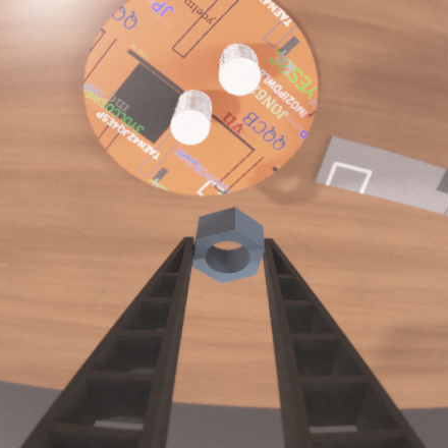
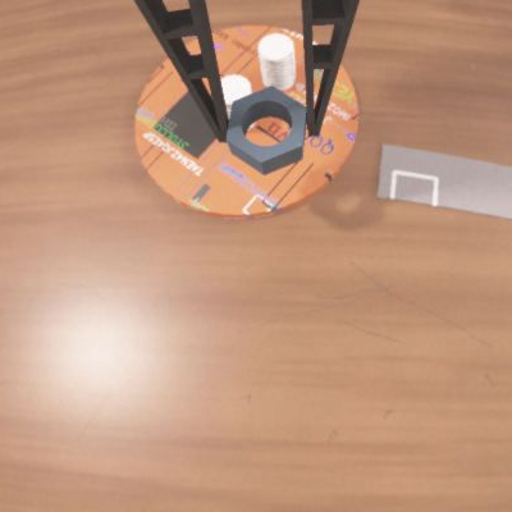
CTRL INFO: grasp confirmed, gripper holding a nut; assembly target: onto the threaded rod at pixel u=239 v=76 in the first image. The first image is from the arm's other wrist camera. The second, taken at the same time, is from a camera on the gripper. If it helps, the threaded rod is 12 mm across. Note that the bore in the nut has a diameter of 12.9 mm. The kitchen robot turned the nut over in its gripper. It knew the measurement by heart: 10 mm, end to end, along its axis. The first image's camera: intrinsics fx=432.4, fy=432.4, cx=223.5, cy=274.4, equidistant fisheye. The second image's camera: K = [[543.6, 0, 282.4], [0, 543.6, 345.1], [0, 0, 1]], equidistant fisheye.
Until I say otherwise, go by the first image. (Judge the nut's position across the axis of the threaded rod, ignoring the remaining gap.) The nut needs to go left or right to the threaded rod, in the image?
Right
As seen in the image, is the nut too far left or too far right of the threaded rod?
Too far left
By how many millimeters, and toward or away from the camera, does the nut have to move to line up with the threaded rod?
44.2 mm toward the camera.
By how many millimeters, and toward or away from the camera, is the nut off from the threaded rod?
44.2 mm away from the camera.
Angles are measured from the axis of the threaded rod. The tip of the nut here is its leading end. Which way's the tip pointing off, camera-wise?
Toward the camera.
